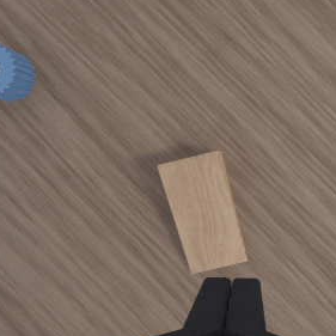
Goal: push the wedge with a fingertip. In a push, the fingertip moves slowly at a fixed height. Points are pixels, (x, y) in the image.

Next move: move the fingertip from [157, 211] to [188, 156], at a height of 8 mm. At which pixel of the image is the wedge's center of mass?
[201, 199]

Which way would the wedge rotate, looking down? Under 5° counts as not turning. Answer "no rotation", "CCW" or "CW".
CW
